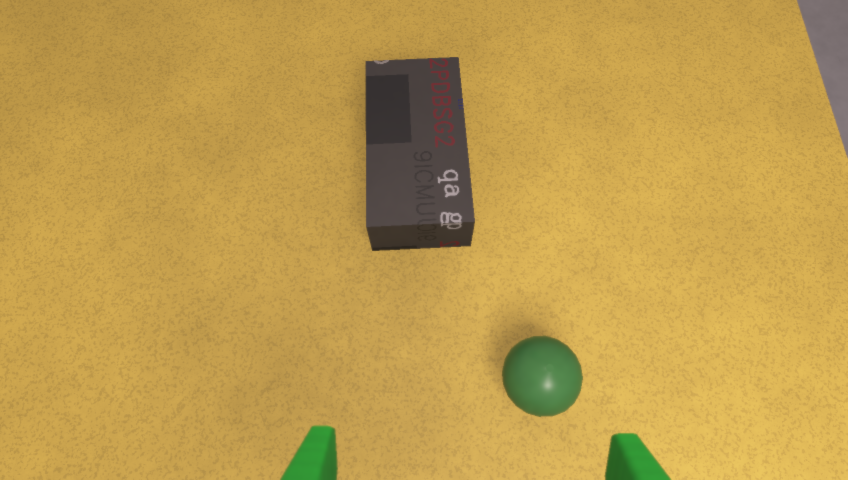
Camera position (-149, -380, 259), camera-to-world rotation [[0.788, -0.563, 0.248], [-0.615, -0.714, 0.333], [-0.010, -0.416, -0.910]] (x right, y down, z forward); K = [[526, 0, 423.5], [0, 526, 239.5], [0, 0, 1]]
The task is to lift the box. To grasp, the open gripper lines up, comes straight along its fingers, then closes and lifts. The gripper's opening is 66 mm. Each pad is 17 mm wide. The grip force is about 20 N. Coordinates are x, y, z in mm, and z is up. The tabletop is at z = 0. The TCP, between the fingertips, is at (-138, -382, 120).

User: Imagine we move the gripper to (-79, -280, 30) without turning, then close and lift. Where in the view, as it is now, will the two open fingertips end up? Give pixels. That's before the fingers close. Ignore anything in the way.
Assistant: (349, 206) and (483, 208)

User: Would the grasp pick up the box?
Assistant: Yes

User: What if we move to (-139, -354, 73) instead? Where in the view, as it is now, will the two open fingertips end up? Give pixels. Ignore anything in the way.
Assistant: (310, 390) and (503, 394)

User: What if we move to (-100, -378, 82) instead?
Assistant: (443, 371) and (643, 375)

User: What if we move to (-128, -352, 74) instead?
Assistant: (331, 365) and (521, 369)

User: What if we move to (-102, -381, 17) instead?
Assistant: (439, 406) and (589, 409)

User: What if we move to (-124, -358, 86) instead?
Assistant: (346, 365) and (549, 369)
